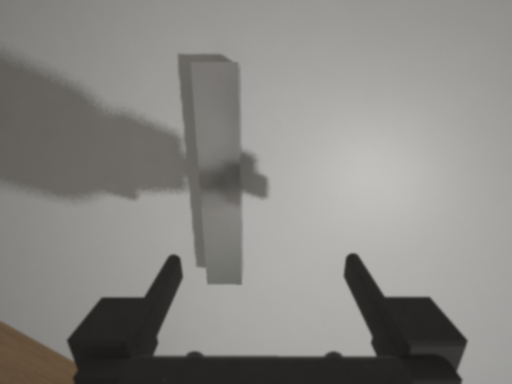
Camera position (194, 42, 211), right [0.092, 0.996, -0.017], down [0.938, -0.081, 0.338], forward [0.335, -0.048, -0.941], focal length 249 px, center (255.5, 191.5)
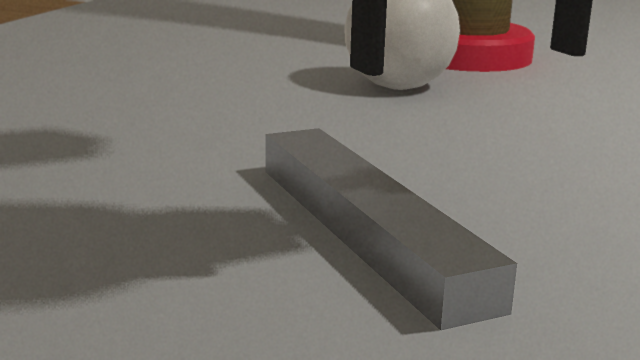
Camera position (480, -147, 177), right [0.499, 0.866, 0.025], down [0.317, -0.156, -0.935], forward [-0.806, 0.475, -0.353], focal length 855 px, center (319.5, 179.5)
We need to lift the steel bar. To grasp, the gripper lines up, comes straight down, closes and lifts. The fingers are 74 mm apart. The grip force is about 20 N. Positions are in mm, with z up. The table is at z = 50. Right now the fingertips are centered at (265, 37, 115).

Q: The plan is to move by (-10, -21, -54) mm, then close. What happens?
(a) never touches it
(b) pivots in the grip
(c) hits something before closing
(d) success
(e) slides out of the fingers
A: d

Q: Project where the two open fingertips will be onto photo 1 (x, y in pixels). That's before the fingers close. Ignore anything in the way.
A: (172, 205) and (285, 204)
